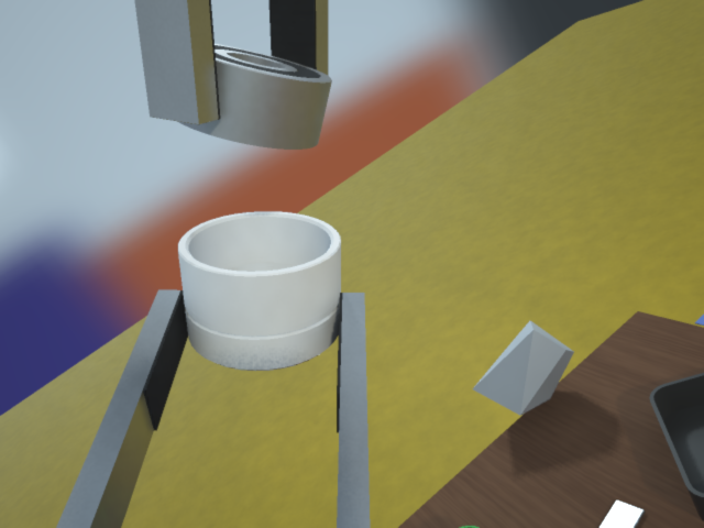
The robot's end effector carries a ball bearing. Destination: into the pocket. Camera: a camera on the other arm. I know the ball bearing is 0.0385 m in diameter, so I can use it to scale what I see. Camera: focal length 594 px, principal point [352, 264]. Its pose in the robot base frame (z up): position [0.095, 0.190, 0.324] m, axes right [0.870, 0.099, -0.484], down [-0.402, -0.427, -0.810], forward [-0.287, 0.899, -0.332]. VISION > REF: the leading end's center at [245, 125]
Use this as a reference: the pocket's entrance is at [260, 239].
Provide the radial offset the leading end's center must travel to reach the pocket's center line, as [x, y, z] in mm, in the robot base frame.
[2.5, -1.5, -1.4]
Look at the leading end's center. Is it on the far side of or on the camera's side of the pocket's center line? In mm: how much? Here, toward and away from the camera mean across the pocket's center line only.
Far side, 2.1 mm
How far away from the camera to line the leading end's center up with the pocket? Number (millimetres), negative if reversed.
-2.1
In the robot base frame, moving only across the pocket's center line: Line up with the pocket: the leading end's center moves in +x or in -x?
+x
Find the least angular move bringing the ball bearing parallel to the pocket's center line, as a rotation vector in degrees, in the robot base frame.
[3, -13, -2]
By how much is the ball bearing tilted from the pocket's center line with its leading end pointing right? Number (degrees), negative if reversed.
-13
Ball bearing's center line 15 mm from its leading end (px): [255, 66]
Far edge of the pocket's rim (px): [258, 214]
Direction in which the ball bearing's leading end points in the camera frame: [-0.24, 0.89, 0.39]
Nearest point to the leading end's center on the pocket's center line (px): [254, 127]
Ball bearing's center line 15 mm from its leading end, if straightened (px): [241, 64]
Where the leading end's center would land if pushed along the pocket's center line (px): [252, 236]
